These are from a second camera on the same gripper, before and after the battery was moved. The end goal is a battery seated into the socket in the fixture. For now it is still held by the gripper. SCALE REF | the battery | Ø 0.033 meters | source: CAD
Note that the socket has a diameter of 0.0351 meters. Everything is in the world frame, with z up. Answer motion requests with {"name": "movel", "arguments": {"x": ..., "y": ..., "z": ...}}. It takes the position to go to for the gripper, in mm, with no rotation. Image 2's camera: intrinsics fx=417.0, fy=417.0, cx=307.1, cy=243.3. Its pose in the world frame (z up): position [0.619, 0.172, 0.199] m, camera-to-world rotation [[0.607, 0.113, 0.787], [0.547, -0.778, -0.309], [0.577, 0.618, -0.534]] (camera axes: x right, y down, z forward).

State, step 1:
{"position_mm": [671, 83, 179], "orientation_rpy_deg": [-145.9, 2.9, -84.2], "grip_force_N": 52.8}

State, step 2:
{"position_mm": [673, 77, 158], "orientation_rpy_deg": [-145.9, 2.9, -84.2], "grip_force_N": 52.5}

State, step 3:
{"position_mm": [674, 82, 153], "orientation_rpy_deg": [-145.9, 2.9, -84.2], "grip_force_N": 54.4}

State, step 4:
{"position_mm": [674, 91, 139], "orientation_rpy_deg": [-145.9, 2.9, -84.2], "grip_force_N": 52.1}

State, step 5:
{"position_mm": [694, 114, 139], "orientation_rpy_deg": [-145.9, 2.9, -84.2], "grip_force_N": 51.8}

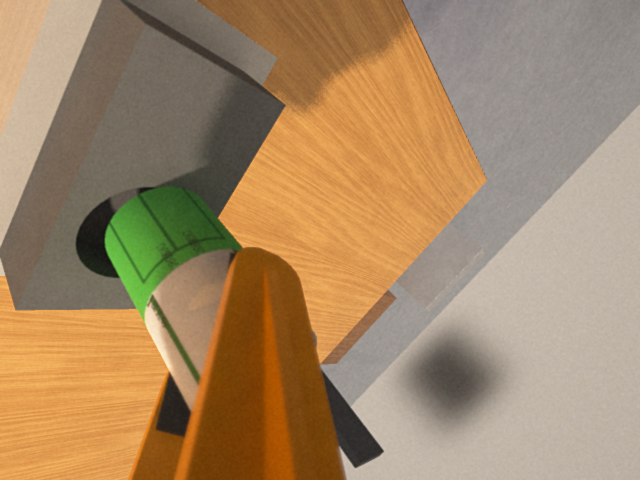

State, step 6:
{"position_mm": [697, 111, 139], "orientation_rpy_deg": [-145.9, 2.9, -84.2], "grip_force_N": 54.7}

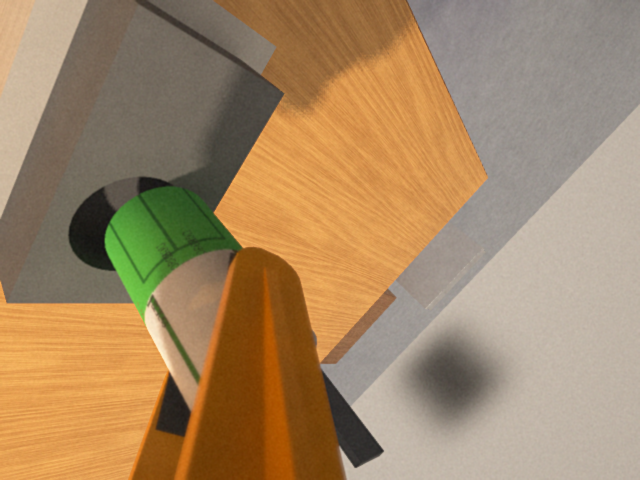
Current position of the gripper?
[697, 111, 139]
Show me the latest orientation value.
[-145.9, 2.9, -84.2]
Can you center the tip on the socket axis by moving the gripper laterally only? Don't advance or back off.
{"name": "movel", "arguments": {"x": 688, "y": 111, "z": 139}}
